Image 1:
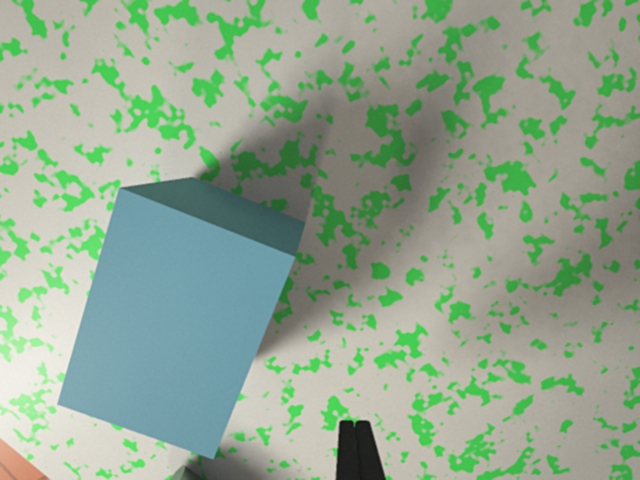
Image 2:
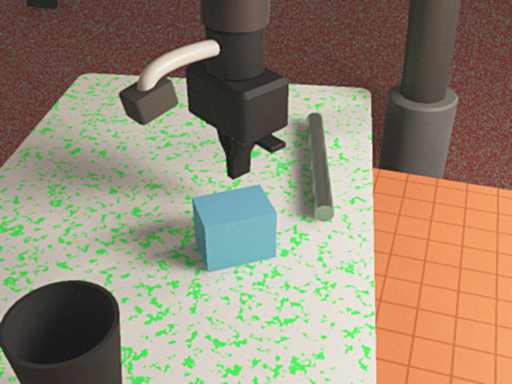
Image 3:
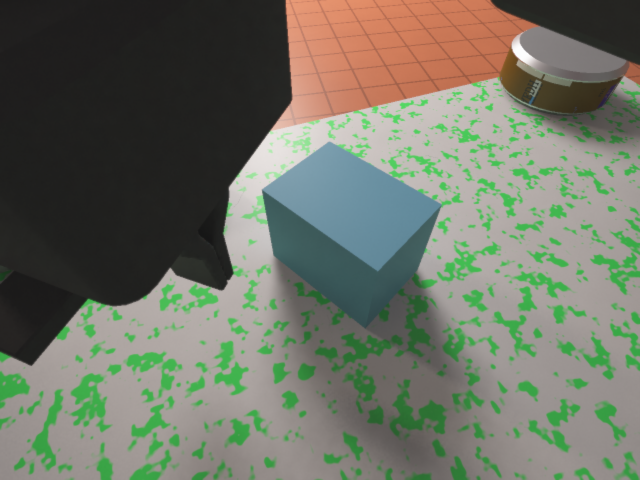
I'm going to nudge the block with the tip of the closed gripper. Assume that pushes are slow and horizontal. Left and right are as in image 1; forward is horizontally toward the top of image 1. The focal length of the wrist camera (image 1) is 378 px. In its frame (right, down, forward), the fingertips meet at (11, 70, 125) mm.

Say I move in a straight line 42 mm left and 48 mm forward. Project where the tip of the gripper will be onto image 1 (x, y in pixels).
(218, 313)

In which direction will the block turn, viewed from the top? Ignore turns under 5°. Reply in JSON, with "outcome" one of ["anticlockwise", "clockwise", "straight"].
{"outcome": "anticlockwise"}

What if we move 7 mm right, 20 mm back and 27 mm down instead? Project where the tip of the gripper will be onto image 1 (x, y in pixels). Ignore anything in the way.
(366, 444)

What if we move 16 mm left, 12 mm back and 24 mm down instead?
(308, 430)

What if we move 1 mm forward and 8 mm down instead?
(352, 431)
